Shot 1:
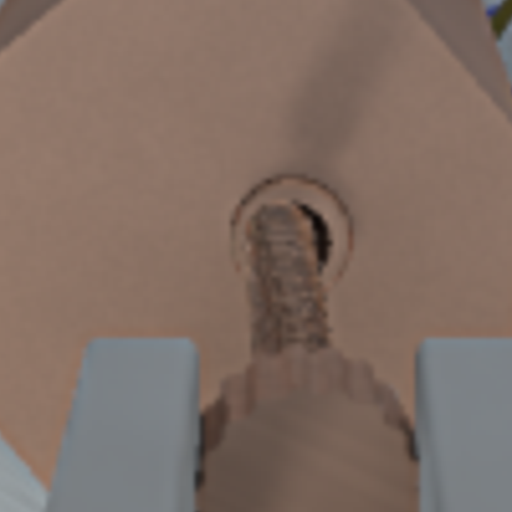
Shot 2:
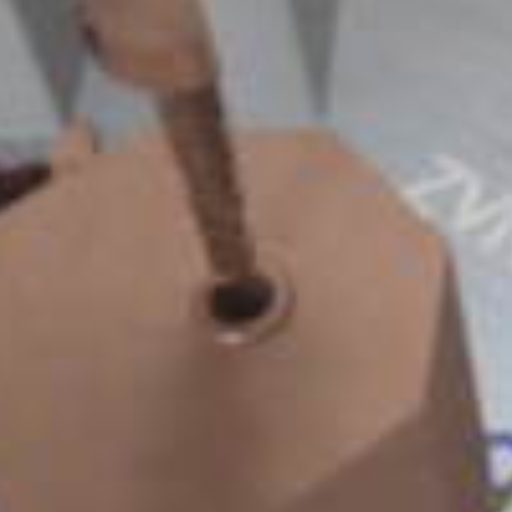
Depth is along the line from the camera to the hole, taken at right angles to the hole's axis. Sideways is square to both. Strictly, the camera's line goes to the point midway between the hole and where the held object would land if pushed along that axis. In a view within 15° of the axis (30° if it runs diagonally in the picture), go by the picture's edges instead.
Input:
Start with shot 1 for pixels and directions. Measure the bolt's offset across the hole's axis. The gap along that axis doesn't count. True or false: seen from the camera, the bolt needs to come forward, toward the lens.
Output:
False

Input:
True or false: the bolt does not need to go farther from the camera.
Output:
False

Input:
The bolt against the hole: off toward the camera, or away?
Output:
toward the camera

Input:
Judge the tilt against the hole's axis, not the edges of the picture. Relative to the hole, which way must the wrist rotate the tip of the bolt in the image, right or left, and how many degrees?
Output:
Right, 4 degrees

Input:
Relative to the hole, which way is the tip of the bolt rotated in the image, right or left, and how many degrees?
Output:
Left, 4 degrees

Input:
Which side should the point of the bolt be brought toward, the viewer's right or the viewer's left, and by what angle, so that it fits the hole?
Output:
The viewer's right, 4°

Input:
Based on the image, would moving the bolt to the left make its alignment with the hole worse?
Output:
Yes

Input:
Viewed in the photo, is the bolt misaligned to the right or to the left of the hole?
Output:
Left
